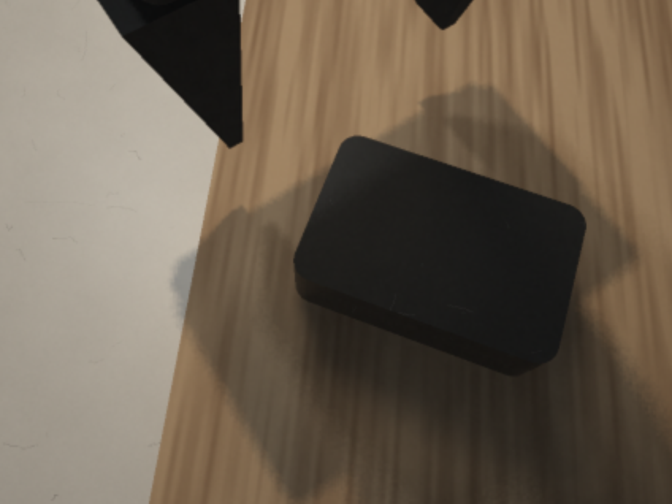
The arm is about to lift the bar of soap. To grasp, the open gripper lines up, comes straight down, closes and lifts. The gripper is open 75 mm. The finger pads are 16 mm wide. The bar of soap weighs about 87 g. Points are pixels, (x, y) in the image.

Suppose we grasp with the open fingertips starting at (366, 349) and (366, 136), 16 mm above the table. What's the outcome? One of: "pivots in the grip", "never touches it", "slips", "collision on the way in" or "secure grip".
secure grip
